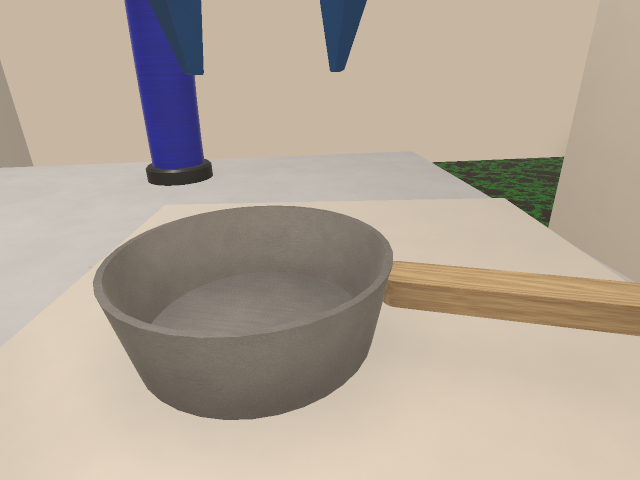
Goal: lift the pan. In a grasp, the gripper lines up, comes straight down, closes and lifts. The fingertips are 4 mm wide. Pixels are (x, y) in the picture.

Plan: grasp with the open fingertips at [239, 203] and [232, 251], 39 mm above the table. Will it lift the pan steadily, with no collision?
No.
